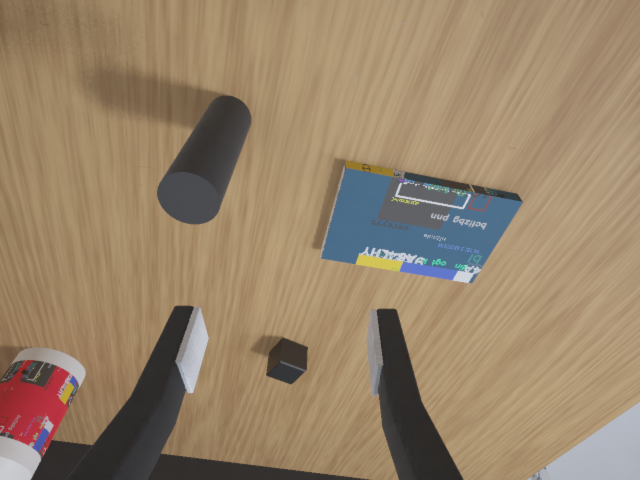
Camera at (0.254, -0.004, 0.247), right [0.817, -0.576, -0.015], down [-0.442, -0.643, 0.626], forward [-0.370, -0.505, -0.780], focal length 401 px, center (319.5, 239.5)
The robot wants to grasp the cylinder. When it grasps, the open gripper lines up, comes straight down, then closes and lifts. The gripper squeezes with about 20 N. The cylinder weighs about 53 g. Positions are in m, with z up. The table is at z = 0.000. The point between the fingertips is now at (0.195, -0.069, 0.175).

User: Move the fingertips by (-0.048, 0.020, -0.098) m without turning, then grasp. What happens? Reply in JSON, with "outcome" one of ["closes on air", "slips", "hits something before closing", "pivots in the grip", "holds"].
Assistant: {"outcome": "holds"}

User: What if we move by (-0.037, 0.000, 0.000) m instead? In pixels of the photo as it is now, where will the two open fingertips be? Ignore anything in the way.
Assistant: (119, 366) and (263, 368)

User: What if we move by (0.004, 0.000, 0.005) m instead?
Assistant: (209, 331) and (381, 334)
